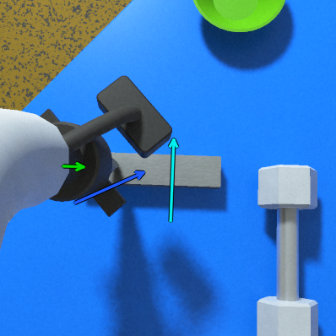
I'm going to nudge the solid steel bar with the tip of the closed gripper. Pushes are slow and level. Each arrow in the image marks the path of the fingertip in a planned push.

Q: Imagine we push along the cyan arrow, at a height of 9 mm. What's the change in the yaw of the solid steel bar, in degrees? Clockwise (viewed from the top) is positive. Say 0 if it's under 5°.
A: -39
